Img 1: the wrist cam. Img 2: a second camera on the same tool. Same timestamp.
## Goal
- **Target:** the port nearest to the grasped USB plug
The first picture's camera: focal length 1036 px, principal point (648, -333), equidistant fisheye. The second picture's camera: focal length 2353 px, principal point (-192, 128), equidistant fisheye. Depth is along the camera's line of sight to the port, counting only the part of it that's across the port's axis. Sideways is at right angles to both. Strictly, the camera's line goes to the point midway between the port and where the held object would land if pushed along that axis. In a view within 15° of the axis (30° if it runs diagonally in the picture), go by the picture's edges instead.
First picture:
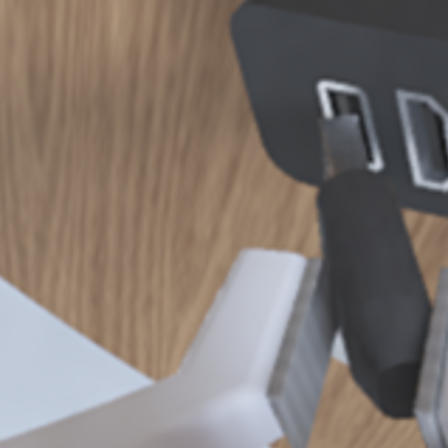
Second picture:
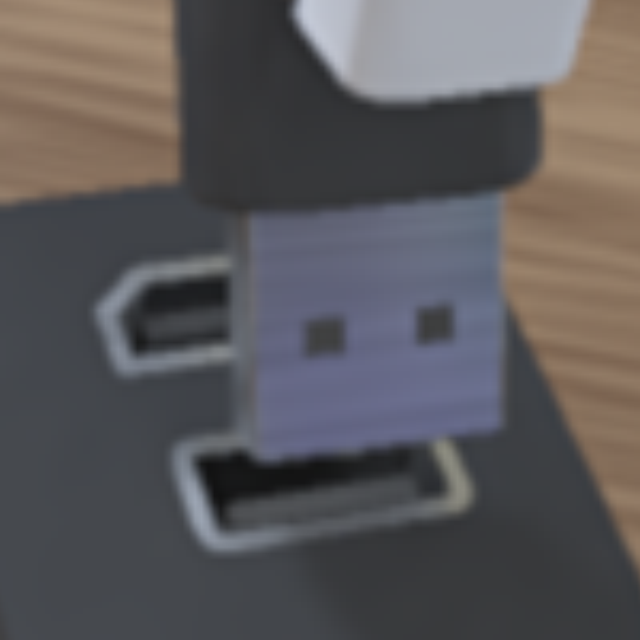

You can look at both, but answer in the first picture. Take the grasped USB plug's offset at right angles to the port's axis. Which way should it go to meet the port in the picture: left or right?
Left
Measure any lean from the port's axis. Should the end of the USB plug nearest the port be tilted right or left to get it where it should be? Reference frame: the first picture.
right
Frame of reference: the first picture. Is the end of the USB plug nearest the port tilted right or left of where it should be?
left
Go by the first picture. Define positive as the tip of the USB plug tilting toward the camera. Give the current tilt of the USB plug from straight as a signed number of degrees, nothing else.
-21
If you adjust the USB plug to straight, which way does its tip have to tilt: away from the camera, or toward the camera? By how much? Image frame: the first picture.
Toward the camera, 21 degrees
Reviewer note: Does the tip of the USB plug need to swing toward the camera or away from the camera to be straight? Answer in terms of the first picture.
The tip needs to swing 21° toward the camera.
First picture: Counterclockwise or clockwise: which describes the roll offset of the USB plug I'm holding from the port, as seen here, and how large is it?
Clockwise, 8°.
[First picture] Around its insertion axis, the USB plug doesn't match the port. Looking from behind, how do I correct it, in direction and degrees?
Counter-clockwise by 8°
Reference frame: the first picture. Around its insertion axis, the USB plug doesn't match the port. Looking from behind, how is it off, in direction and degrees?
Clockwise by 8°
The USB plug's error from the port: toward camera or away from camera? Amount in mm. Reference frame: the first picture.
Away from camera, 1.3 mm.
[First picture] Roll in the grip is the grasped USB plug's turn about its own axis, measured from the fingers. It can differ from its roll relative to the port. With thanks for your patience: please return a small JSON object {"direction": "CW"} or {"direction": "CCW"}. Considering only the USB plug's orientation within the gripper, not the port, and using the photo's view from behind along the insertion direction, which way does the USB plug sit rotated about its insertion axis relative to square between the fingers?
{"direction": "CW"}
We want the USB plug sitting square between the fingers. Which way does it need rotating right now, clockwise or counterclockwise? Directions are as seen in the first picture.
It needs rotating counterclockwise, by 8°.
